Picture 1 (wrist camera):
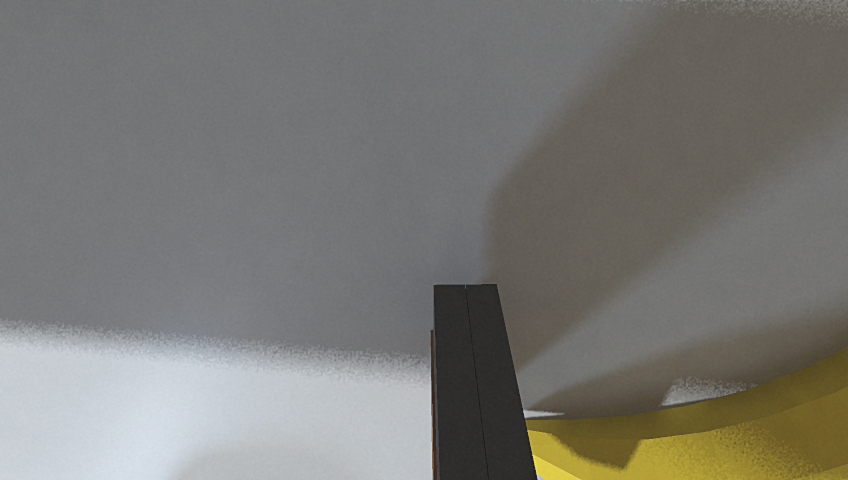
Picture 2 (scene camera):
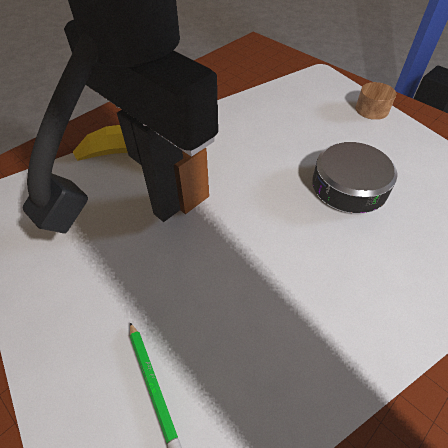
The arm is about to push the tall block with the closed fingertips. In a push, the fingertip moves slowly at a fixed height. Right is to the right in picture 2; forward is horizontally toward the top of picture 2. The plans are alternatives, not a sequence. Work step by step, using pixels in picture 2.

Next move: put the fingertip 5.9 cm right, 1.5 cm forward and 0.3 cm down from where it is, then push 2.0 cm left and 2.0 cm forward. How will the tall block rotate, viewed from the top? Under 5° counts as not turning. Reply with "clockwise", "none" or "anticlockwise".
Center of mass: [189, 178]
Path: [223, 203] to [205, 190]
Looking along the push, its line passes 1.7 cm right of the center of mass.
Pushing on the right turns it counterclockwise.
Answer: anticlockwise

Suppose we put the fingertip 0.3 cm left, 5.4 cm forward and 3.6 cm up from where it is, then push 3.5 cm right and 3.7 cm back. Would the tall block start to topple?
Center of mass: [189, 178]
Path: [164, 151] to [196, 176]
The push is 4.7 cm up, and the edge of the base is 0.9 cm past the center of mass.
Tipping takes table friction over about 0.2, and most tables have more.
Answer: Yes.
